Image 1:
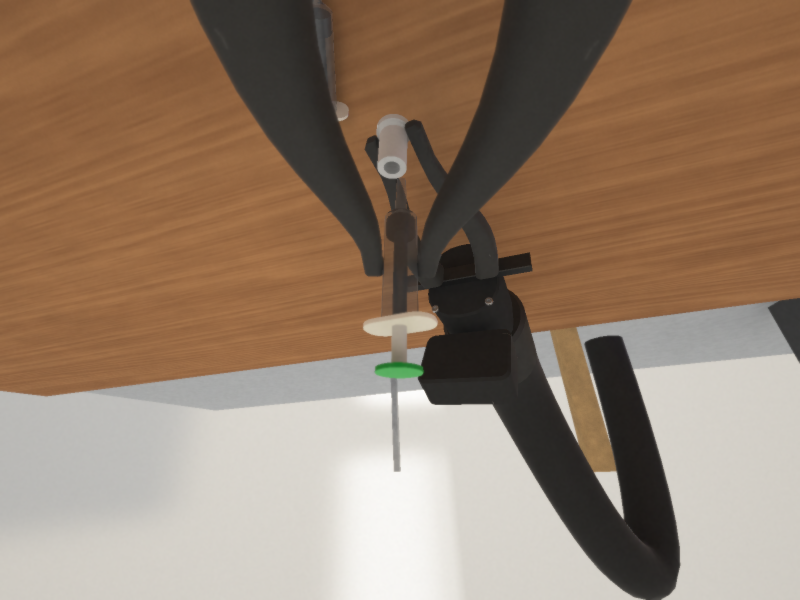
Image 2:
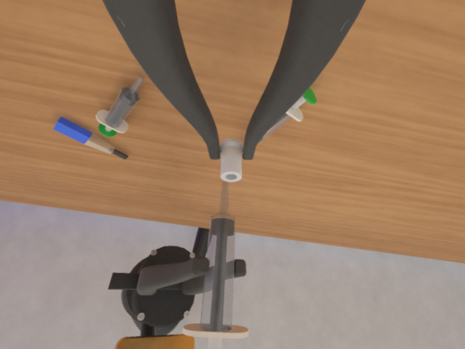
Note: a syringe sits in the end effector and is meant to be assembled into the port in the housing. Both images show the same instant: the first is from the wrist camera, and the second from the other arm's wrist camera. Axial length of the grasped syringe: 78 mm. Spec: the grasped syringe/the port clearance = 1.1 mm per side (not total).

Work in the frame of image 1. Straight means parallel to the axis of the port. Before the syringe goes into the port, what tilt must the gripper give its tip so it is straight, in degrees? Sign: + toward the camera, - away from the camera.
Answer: +2°
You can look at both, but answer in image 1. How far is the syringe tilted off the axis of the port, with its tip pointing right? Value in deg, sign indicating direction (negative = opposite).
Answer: -1
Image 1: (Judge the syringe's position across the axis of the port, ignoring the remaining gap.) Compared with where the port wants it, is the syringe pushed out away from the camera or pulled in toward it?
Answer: Pushed out
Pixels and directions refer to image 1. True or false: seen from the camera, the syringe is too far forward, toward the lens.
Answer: False
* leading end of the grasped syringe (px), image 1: (401, 180)
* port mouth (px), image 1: (391, 167)
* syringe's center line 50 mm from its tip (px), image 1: (400, 290)
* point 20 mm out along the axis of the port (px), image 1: (389, 207)
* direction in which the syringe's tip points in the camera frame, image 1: [0.01, -0.90, 0.43]
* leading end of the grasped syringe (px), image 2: (225, 182)
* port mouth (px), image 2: (231, 177)
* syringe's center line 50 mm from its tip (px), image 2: (218, 292)
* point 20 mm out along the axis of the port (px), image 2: (230, 211)
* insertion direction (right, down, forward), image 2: [0.01, -0.87, 0.50]
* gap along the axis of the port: 5.2 mm
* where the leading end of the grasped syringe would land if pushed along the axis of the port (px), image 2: (225, 174)
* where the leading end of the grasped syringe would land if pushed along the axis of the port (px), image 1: (401, 171)
